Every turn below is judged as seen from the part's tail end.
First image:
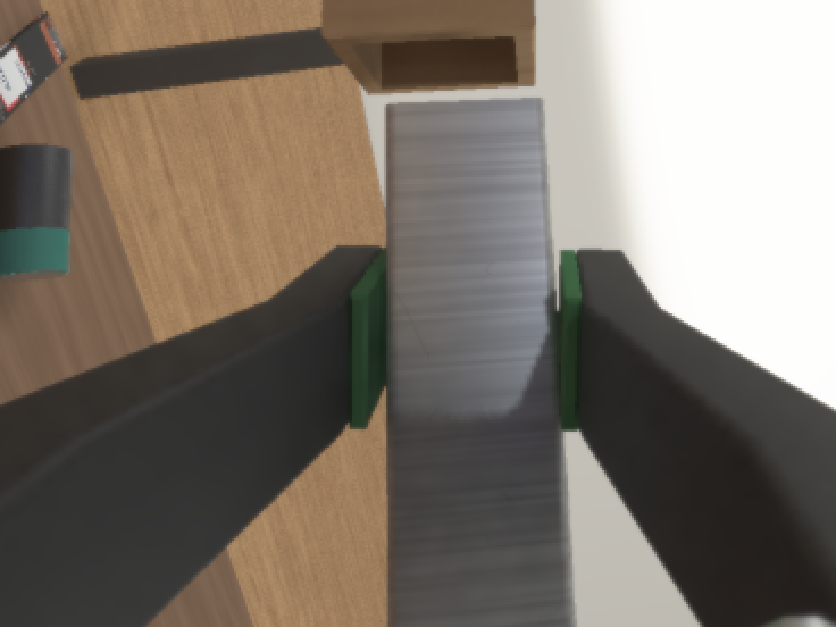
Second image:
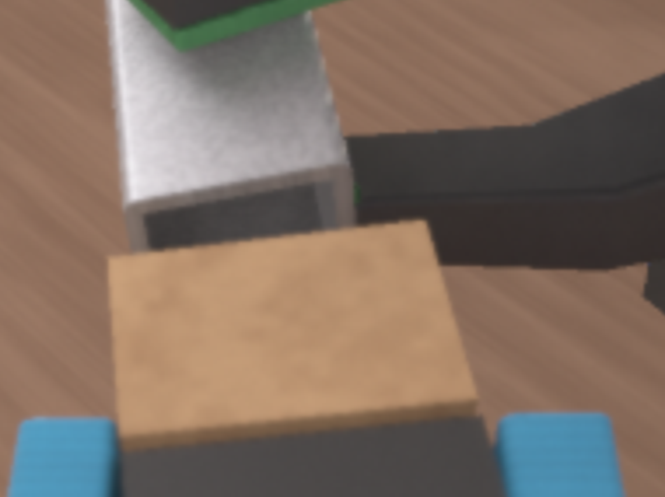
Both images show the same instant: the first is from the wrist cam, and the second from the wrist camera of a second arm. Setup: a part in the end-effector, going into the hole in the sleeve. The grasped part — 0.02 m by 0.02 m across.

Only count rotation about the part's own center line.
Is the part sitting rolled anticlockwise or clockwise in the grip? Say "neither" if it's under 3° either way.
Clockwise
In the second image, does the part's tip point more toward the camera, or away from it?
Toward
